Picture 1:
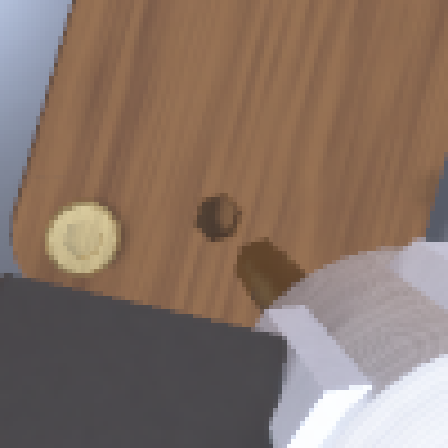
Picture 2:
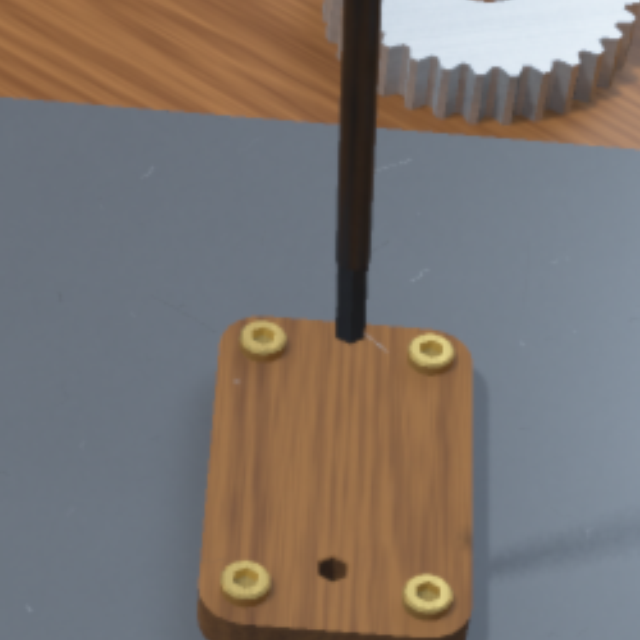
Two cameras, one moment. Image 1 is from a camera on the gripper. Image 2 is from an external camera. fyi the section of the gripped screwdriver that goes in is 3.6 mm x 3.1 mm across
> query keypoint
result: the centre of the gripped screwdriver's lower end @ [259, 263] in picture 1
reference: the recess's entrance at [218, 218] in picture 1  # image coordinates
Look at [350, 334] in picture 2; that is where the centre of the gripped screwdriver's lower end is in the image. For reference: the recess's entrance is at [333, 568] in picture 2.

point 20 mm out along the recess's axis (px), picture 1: [246, 243]
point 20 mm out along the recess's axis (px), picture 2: [346, 449]
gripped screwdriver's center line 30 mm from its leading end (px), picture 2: [359, 90]
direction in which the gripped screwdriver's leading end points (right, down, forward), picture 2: [-0.01, 0.56, 0.83]
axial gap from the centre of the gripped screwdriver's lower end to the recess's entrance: 37 mm
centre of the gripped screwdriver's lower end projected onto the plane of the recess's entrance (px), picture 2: [324, 567]
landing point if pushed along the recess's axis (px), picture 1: [206, 214]
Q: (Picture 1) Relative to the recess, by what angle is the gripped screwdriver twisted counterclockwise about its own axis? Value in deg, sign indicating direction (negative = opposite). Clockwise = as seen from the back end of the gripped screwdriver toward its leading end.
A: 2
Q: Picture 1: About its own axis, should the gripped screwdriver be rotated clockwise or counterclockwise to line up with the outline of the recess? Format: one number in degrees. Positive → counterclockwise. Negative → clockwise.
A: -2
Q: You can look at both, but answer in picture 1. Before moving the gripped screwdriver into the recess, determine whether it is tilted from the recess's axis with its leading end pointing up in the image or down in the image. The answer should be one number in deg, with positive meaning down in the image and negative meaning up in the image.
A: 2
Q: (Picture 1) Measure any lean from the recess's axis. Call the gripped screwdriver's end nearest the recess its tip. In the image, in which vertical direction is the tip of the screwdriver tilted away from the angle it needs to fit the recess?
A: Down
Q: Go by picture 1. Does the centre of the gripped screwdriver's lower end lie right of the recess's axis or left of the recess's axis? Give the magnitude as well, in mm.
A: left, 1 mm
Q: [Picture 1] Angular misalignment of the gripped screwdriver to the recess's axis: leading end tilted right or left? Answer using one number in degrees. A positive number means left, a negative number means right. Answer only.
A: -3
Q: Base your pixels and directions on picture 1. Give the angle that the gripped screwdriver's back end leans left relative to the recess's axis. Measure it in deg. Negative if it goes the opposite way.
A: 3
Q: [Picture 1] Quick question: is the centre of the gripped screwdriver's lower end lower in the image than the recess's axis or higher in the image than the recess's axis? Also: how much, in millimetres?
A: 0 mm
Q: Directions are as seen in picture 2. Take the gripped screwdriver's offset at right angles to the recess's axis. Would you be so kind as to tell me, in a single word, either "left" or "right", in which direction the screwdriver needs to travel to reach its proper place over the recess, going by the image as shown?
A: right
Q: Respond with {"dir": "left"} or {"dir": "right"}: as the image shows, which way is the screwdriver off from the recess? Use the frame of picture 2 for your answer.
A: {"dir": "left"}
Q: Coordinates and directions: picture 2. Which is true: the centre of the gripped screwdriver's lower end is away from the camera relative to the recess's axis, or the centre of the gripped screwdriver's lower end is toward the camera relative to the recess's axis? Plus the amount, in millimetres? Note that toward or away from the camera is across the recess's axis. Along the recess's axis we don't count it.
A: 0 mm
